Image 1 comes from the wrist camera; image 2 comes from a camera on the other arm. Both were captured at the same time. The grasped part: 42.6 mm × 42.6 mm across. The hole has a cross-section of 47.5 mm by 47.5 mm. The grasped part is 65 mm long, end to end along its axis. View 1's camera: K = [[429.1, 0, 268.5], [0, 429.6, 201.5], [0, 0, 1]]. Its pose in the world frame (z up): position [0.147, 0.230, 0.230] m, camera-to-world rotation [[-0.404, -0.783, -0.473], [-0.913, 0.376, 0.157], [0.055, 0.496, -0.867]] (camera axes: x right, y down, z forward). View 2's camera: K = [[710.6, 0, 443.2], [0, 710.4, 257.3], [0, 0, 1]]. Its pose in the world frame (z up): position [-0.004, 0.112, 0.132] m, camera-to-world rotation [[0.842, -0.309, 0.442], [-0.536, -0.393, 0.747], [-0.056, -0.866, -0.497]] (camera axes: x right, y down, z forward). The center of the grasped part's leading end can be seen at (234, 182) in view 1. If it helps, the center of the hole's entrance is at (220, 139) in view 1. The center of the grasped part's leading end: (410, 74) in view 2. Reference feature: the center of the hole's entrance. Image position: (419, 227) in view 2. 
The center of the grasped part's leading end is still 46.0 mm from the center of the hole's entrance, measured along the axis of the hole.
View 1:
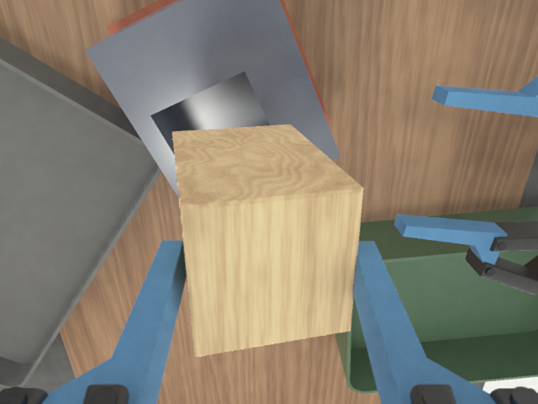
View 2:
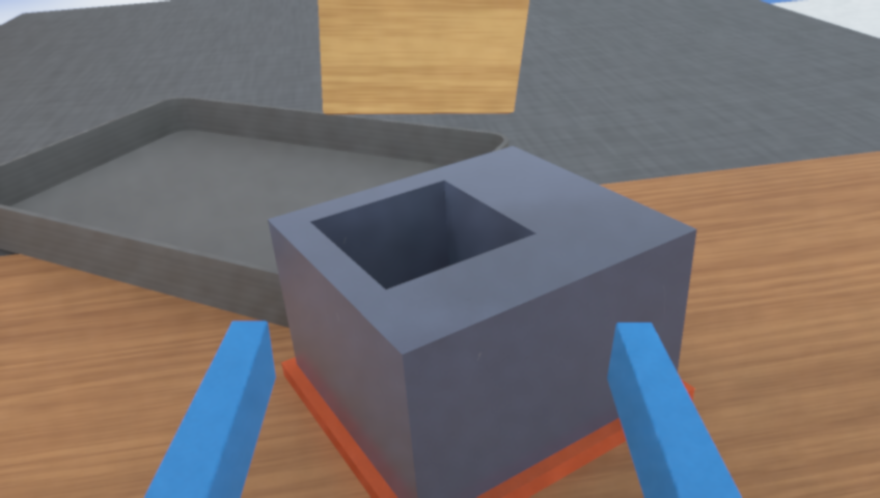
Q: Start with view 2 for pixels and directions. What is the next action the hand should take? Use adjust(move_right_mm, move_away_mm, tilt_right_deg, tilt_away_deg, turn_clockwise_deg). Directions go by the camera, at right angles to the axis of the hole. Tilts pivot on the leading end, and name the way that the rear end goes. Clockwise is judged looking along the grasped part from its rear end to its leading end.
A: adjust(-1.0, 7.2, -6, 10, -24)
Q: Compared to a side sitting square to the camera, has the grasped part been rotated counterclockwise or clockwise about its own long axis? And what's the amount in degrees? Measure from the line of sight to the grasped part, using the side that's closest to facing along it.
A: 7 deg counterclockwise
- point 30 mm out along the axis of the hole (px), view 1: (217, 166)
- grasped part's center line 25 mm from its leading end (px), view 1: (246, 209)
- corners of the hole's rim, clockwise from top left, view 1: (150, 115), (244, 71), (286, 161), (200, 197)
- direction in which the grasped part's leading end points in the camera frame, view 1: [-0.23, -0.40, 0.89]
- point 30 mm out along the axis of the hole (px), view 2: (410, 127)
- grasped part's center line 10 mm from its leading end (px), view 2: (411, 34)
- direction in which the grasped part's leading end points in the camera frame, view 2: [-0.07, 0.78, 0.63]
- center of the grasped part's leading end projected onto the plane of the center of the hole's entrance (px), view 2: (423, 238)
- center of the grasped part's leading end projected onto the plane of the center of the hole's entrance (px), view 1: (236, 138)
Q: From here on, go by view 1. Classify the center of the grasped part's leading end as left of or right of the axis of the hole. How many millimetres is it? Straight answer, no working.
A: 7.2 mm right
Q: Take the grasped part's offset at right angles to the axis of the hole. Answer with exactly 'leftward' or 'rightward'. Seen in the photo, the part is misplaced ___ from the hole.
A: rightward
